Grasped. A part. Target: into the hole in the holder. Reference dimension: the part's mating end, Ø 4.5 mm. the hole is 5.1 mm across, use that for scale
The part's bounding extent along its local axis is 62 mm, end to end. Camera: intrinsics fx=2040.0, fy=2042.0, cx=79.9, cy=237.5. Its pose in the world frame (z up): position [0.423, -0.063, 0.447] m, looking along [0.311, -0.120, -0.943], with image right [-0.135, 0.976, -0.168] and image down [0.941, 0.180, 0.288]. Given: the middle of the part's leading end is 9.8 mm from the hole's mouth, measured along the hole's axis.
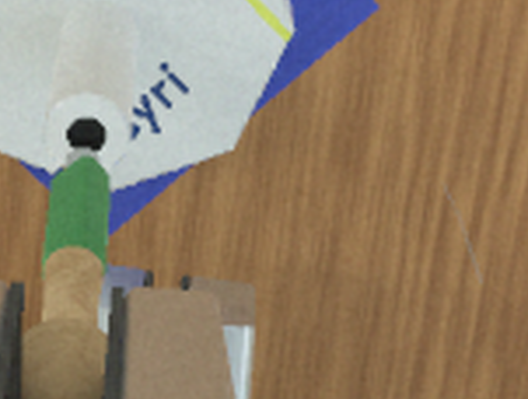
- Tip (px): [82, 163]
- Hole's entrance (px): [86, 135]
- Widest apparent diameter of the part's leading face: 37 px
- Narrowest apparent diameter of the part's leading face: 33 px
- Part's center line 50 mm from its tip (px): [64, 382]
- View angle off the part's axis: 26 degrees
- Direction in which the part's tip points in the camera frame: [0.04, -0.47, 0.88]
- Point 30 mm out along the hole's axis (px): [74, 232]
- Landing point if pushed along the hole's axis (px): [86, 134]
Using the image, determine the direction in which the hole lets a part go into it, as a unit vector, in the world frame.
[-0.11, -0.13, -0.98]
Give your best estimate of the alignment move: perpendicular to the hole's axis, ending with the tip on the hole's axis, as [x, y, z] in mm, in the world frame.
[0.2, 0.1, 0.0]
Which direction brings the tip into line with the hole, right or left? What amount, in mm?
Right, 0.1 mm
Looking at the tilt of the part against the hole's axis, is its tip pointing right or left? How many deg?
Left, 1 degree
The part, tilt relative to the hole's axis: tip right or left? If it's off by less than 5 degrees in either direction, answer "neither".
neither
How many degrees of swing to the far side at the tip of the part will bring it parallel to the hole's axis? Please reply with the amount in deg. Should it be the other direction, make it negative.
4
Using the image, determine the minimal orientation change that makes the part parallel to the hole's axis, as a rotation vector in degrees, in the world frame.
[1, -4, 0]
